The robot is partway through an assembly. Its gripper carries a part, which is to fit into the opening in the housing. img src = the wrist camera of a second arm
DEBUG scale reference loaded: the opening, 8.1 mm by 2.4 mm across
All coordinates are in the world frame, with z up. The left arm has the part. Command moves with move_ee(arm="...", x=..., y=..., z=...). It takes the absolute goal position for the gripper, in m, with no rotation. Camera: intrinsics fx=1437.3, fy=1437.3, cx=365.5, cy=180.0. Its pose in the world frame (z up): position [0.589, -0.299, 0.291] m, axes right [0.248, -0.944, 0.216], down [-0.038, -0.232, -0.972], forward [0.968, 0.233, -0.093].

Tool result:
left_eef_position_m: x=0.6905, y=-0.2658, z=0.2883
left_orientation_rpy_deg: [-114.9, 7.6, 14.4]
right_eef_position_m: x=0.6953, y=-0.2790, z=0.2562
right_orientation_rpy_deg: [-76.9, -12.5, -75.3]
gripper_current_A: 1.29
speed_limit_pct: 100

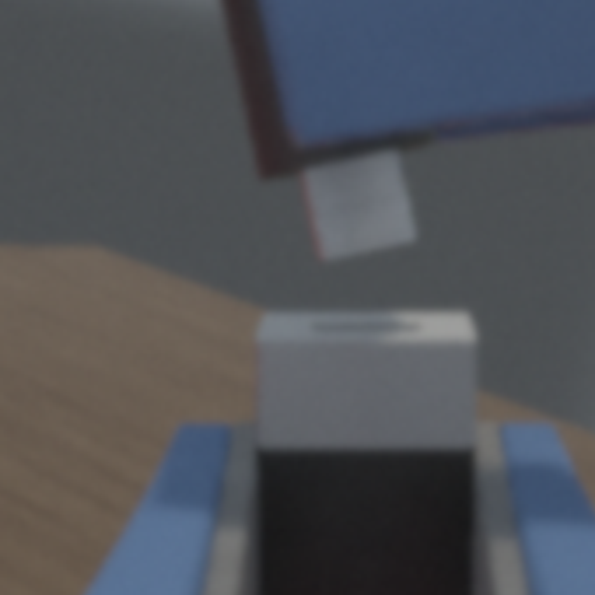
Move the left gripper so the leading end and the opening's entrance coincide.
move_ee(arm="left", x=0.6905, y=-0.2669, z=0.2827)
